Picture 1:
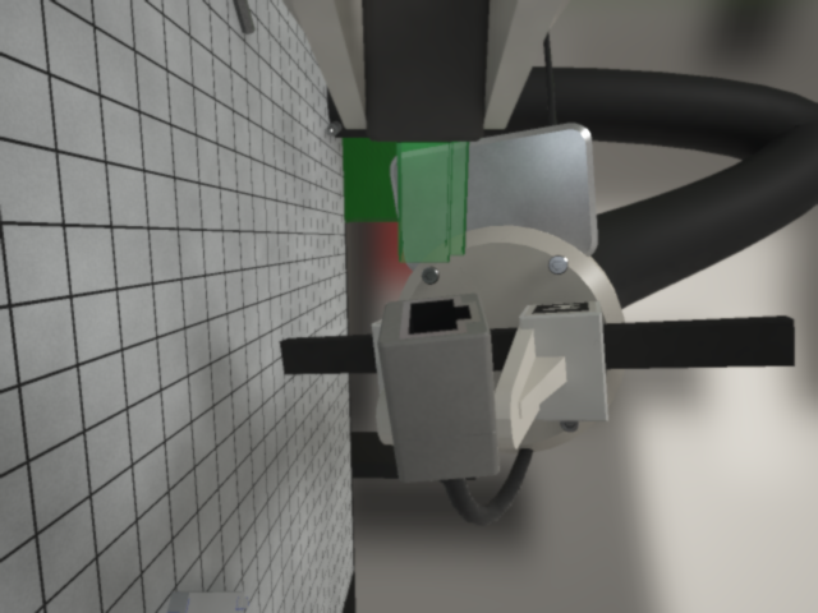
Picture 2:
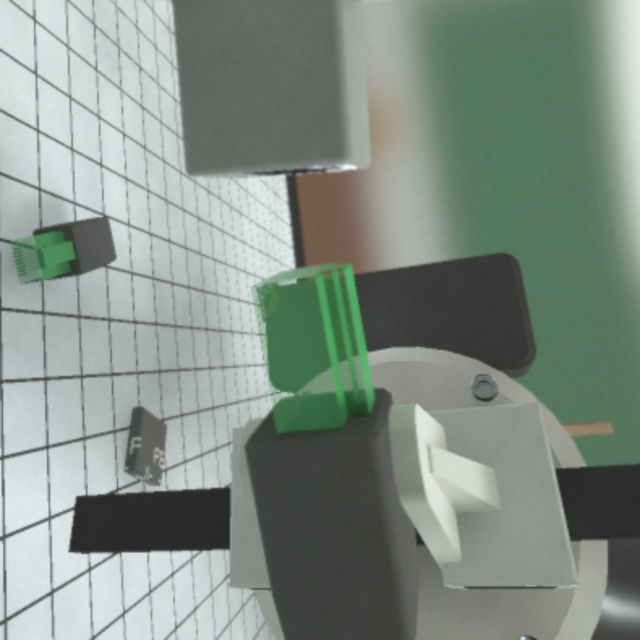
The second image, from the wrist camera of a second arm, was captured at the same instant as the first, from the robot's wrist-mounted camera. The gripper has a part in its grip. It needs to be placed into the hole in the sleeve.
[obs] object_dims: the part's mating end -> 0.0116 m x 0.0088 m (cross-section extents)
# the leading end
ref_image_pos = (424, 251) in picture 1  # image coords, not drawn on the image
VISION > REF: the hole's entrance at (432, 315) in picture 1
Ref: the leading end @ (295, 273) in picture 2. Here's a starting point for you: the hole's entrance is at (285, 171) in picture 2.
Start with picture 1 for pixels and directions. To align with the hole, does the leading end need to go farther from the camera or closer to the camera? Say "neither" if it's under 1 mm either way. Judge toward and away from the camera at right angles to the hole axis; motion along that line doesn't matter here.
Farther
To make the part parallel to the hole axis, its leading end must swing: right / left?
Right
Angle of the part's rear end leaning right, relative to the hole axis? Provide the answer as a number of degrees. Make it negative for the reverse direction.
6.6
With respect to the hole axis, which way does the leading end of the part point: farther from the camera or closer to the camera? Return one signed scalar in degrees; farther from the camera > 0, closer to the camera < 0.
0.2
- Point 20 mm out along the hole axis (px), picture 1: (417, 180)
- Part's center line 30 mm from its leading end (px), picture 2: (346, 548)
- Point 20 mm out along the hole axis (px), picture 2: (298, 366)
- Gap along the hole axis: 11 mm
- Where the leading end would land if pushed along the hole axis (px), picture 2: (289, 172)
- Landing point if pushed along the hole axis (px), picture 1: (432, 320)
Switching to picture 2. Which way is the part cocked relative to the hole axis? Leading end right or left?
Left
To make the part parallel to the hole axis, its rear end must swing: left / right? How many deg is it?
Left, 6.4°
